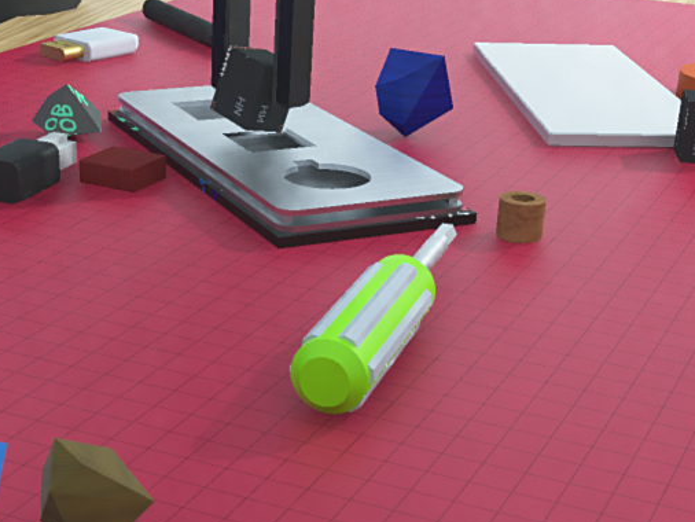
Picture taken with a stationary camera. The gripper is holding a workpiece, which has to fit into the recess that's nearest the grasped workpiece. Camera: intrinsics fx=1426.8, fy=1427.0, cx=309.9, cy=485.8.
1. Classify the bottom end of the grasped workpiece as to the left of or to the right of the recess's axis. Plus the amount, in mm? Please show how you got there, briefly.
Bottom at (245, 120), recess at (269, 139)
Gap along the axis ≈ 5.5 mm
Pushed straight in, it lands at (245, 136)
Its miss has a component of 23.6 px to the left
Scale that way ≈ 2.98 px/mm
Offset = 23.6 / 2.98 = 7.9 mm
So: 7.9 mm left
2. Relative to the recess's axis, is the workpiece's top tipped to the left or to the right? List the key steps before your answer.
Bottom at (245, 120)
20 mm back along its center line: (264, 62)
If it were straight, that would be at (246, 59)
The difference has a component of 18.0 px to the right
At about 3.05 px/mm, that's 18.0 / 3.05 = 5.9 mm
Its top leans asin(5.9 / 20) = 17° that way, so its bottom points to the left
So: right
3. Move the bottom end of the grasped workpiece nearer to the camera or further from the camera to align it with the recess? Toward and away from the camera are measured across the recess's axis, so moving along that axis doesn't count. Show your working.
Bottom at (245, 120), recess at (269, 139)
Gap along the axis ≈ 5.5 mm
Pushed straight in, it lands at (245, 136)
Its miss has a component of 2.4 px further from the camera
Scale that way ≈ 0.8 px/mm
Offset = 2.4 / 0.8 = 3.0 mm
So: nearer
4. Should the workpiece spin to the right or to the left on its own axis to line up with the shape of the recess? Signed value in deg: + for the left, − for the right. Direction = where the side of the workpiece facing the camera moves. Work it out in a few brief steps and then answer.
Across its bottom, its midline runs from (228, 109) to (263, 131)
Matched to the recess, that would run from (235, 110) to (256, 130)
So it's rolled about 21° to the right
So: 21
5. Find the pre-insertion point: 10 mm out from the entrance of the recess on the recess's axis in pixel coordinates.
(269, 109)
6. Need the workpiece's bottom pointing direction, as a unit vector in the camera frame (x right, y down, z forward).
[-0.33, 0.83, 0.45]
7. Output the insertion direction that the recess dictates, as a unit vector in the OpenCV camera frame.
[-0.04, 0.88, 0.48]
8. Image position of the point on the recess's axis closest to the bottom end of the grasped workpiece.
(269, 123)
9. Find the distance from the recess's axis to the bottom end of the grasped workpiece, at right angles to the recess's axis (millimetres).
8.5
